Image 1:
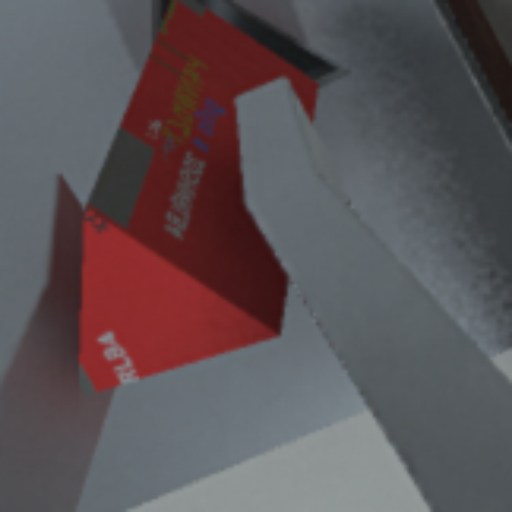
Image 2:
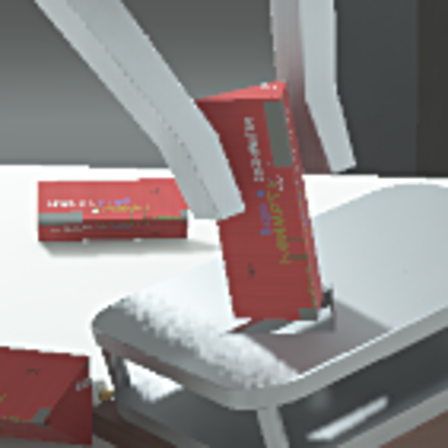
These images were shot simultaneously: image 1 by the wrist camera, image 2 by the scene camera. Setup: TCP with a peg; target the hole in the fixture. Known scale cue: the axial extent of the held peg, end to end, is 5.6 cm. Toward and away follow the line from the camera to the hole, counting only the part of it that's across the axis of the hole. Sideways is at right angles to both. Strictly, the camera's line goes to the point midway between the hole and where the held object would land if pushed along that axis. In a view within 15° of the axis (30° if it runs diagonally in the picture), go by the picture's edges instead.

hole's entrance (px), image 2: x=295, y=316

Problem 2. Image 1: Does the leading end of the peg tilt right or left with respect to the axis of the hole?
right
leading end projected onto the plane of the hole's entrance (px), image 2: x=293, y=316

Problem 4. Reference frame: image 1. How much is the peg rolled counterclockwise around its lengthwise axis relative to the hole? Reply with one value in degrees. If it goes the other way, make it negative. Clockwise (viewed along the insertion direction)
-3.2

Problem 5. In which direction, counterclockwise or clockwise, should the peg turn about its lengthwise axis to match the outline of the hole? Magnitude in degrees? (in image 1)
counterclockwise, 3.2°
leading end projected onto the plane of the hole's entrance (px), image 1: x=221, y=66

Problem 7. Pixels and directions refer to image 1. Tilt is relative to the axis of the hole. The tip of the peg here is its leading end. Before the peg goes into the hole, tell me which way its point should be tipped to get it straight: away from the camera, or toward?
Away
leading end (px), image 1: x=220, y=71
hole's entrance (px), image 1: x=218, y=66
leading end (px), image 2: x=291, y=310
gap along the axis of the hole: 1.8 mm
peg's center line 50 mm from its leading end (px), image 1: x=157, y=281
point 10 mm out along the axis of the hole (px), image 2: x=285, y=279
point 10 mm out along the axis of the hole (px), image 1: x=214, y=95
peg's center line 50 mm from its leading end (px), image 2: x=258, y=116
